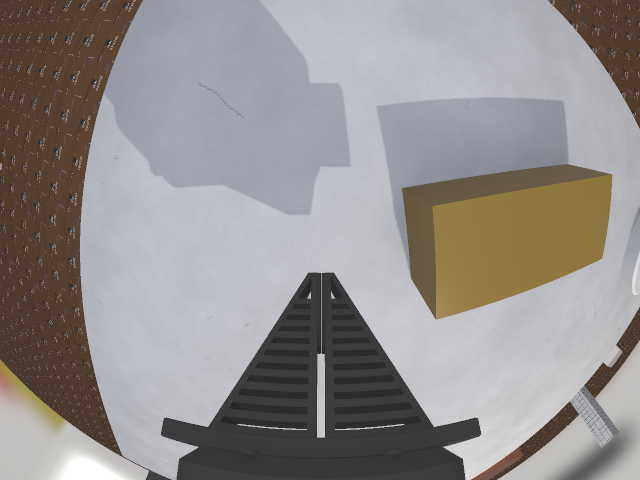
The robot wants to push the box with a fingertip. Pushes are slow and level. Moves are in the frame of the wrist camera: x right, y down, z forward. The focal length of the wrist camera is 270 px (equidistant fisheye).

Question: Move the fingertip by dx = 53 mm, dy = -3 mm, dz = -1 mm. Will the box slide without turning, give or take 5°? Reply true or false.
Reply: true
